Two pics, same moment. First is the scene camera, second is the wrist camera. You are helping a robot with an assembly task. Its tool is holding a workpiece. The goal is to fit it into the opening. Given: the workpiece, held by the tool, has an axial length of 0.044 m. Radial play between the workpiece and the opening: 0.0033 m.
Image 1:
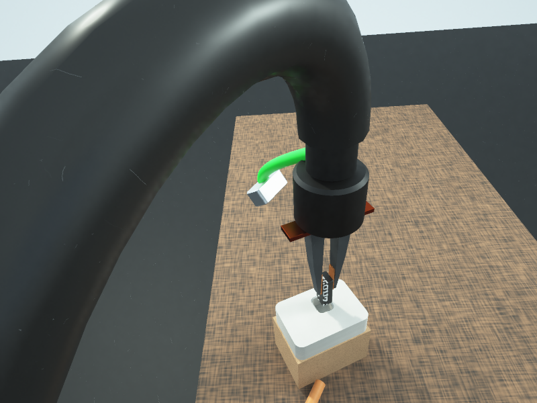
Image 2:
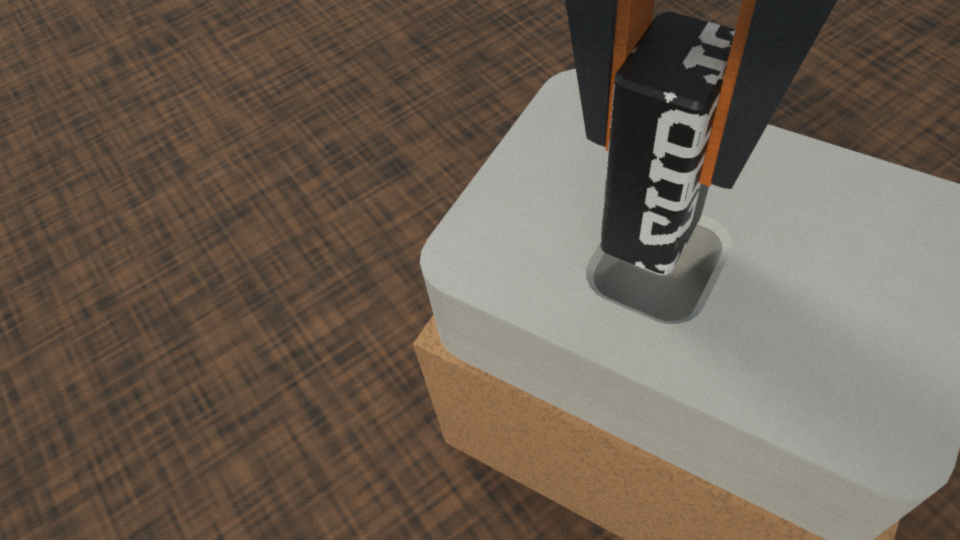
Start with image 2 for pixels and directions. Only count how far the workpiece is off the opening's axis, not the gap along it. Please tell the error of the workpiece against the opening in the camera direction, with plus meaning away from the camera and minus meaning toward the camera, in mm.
+1 mm

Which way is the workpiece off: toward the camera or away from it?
Away from the camera, 1 mm.

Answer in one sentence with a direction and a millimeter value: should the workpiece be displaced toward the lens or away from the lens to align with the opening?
It should be displaced 1 mm toward the lens.

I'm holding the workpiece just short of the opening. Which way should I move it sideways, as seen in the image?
Right.

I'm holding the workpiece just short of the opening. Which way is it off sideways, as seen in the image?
Left.

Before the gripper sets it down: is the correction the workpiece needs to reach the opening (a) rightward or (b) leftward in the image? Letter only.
a
